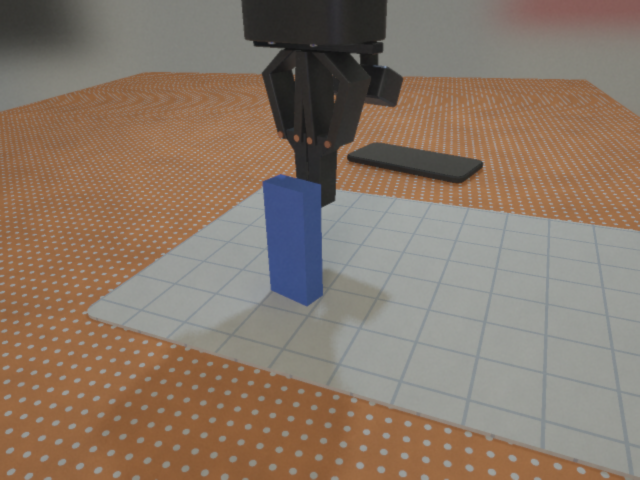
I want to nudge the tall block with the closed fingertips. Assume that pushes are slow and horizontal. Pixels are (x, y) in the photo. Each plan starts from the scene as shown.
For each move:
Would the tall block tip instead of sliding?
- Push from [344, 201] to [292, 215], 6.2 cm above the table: Yes
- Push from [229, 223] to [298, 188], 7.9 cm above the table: Yes
